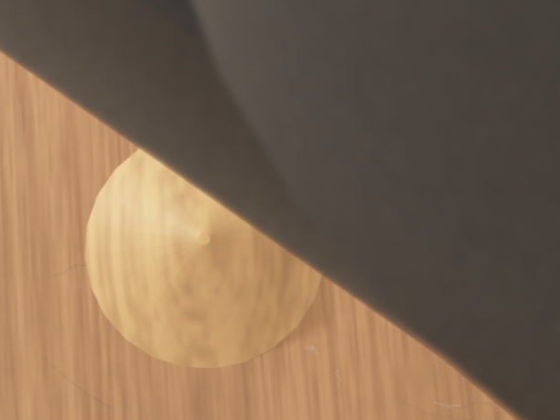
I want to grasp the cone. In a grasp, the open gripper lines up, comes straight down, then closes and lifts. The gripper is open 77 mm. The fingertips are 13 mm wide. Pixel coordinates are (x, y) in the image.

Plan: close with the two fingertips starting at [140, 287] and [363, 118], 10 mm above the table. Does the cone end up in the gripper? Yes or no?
No
